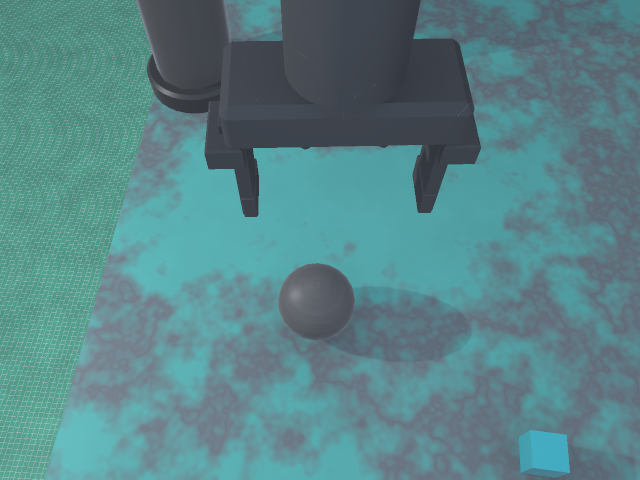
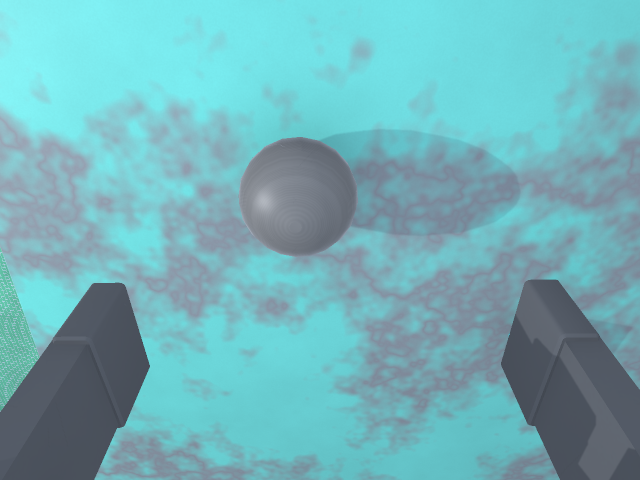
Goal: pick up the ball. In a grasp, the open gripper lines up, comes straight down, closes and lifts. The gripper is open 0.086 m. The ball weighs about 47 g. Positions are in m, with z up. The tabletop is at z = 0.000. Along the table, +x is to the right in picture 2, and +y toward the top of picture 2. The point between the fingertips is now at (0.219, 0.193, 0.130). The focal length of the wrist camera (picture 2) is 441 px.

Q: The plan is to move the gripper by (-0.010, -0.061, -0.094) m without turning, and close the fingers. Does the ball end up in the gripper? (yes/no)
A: no

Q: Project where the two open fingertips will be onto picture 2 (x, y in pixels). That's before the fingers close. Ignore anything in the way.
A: (213, 286) and (389, 284)

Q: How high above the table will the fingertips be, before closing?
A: 0.035 m
